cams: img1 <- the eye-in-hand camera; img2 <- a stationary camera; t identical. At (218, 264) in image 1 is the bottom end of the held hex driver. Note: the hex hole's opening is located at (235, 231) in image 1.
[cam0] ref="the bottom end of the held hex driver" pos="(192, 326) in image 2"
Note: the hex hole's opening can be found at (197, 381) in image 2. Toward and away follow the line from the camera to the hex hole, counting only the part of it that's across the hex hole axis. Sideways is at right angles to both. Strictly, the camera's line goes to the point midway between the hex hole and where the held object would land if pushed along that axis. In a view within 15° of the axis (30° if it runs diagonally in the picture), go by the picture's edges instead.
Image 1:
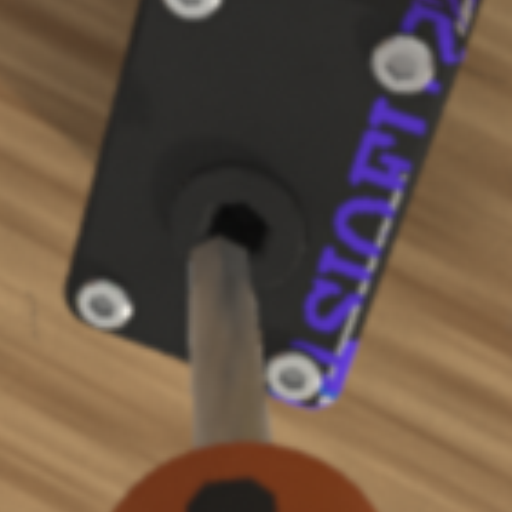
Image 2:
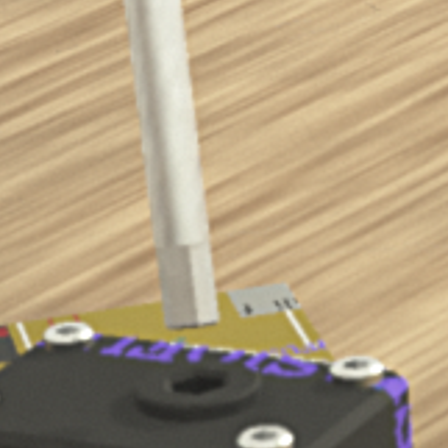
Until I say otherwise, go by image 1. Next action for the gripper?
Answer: Tilt the held hex driver's back end 12° left and 12° away from the camera, pivoting on its tip. Turn it 15° clockwise, as seen from its back end. Then slide it straight in.
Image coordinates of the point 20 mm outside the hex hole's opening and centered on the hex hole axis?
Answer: (186, 326)
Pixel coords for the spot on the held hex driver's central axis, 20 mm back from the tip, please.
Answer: (225, 348)
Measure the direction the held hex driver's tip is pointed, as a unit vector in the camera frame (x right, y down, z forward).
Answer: [0.00, -0.31, 0.95]
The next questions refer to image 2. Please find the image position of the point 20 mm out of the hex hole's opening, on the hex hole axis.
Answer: (182, 225)
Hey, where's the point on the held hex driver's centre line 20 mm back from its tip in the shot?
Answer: (171, 160)
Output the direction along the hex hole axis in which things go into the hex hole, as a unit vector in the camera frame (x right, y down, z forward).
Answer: [0.14, 0.92, 0.36]
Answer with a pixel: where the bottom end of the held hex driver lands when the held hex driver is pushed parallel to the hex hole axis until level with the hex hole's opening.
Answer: (197, 381)
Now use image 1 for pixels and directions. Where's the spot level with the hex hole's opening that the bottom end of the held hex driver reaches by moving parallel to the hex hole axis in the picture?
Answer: (234, 232)
